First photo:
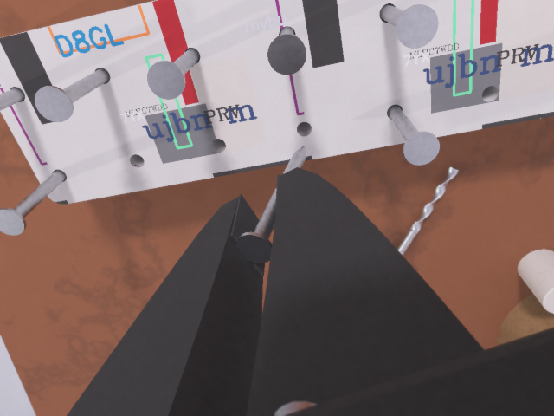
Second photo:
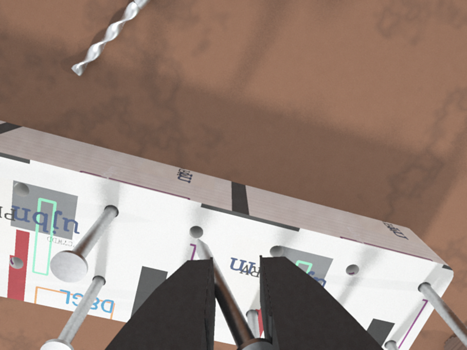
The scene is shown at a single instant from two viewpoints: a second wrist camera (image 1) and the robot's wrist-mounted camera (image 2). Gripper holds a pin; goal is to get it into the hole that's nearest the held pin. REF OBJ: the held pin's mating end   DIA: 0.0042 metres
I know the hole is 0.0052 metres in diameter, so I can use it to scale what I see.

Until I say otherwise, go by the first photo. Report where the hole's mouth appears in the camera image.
(304, 129)
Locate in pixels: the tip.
(304, 146)
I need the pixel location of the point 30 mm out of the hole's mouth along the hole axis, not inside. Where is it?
(307, 165)
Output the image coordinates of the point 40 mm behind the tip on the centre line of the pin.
(266, 224)
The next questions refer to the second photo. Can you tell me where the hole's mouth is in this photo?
(196, 232)
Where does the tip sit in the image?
(197, 239)
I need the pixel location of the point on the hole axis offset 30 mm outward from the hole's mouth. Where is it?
(185, 287)
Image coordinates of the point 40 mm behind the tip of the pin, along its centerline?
(238, 326)
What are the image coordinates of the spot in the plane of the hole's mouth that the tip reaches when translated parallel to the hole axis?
(200, 226)
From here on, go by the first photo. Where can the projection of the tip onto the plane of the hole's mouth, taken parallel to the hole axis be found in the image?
(303, 136)
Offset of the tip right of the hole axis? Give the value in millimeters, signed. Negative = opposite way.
-1
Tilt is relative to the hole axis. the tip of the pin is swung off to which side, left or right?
right
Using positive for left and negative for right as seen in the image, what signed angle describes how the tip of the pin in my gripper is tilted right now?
-17°
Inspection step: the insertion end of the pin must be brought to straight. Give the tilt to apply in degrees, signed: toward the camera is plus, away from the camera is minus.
-7°
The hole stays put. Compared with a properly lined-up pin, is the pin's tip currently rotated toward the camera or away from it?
The tip is rotated 7° toward the camera.
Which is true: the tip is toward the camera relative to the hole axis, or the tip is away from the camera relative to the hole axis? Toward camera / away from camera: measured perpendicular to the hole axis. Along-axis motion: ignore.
Away
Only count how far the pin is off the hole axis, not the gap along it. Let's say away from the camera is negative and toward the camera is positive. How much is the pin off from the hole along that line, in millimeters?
-3 mm
